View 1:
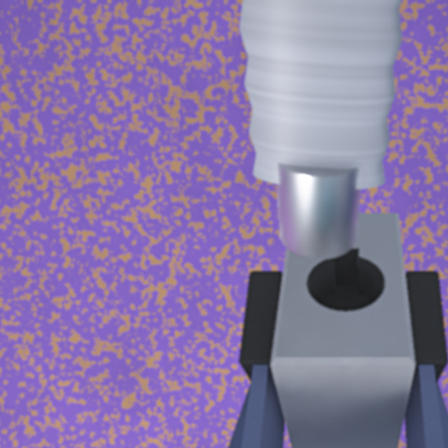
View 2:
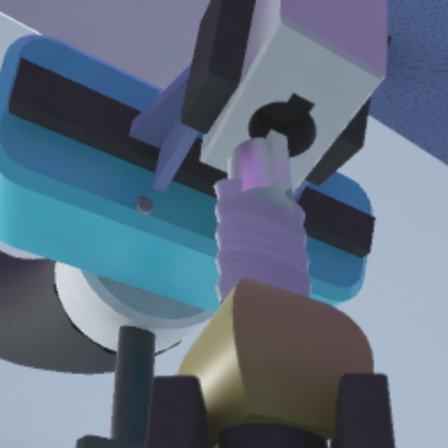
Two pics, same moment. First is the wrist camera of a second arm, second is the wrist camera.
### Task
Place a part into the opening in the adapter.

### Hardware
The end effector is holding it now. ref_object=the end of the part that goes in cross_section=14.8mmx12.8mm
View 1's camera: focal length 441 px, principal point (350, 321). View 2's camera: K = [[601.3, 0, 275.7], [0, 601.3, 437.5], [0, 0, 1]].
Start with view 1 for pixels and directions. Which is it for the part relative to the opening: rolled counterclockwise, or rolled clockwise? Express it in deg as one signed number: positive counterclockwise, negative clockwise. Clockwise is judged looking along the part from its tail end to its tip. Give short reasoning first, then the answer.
Across its tip, its midline runs from (282, 235) to (354, 240)
Matched to the opening, that would run from (282, 236) to (354, 239)
So it's rolled about 1° clockwise
Answer: -1
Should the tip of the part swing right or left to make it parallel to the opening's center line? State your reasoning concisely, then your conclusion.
Tip at (318, 237)
20 mm back along its center line: (320, 111)
If it were straight, that would be at (310, 119)
The difference has a component of 10.1 px right
At about 7.51 px/mm, that's 10.1 / 7.51 = 1.3 mm
Its tail end leans asin(1.3 / 20) = 4° that way, so its tip points left
Answer: Right
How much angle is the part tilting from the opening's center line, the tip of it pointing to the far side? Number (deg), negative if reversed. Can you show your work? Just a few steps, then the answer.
Tip at (318, 237)
20 mm back along its center line: (320, 111)
If it were straight, that would be at (310, 119)
The difference has a component of 9.6 px to the far side
At about 3.62 px/mm, that's 9.6 / 3.62 = 2.7 mm
Its tail end leans asin(2.7 / 20) = 8° that way, so its tip points to the near side
Answer: -8
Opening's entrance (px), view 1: (345, 281)
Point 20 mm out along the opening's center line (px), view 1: (344, 188)
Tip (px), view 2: (259, 163)
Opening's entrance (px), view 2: (282, 131)
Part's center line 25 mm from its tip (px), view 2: (264, 257)
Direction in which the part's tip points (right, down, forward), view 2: [-0.05, -0.90, 0.43]
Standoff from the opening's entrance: 10.8 mm
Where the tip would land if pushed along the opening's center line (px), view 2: (262, 123)
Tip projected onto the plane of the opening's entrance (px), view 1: (321, 283)
